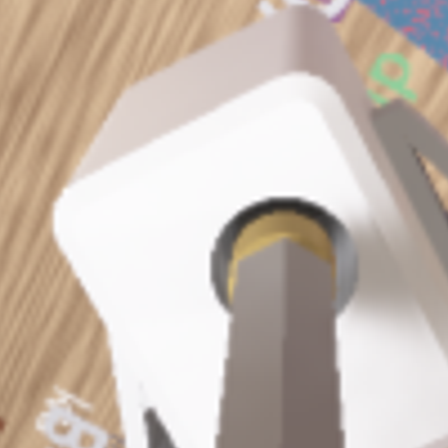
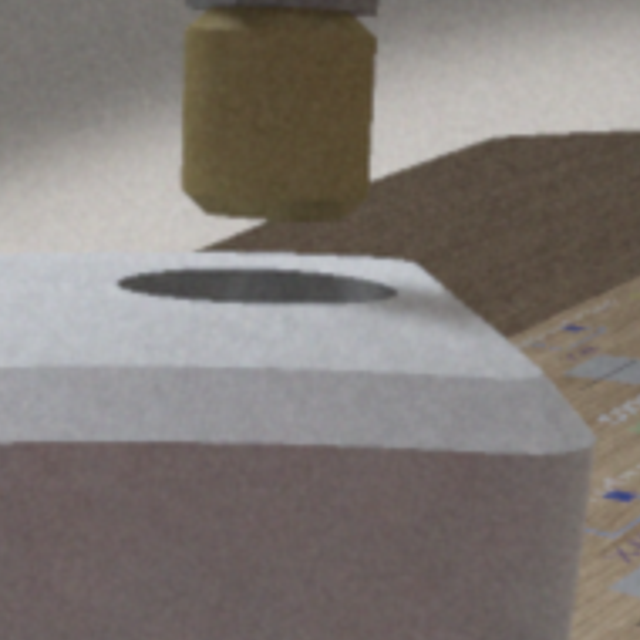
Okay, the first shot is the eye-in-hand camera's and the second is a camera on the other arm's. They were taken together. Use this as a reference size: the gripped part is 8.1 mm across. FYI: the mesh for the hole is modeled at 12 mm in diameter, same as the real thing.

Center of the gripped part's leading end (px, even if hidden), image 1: (283, 259)
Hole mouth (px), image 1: (284, 268)
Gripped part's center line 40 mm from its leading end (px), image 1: (279, 427)
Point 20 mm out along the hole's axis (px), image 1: (281, 339)
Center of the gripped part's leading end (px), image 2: (274, 215)
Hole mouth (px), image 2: (257, 284)
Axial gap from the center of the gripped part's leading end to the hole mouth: 3.0 mm
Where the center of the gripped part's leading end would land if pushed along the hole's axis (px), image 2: (271, 280)
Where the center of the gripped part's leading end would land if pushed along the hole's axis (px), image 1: (284, 250)
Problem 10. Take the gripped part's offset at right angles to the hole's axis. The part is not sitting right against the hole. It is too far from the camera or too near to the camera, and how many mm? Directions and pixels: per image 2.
Too far from the camera, by 1.4 mm.
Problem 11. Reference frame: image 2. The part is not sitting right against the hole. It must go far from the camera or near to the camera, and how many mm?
Near to the camera, by 1.4 mm.
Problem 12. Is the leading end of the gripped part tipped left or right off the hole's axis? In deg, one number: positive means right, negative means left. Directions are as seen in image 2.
0
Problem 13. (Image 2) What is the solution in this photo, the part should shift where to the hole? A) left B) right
A
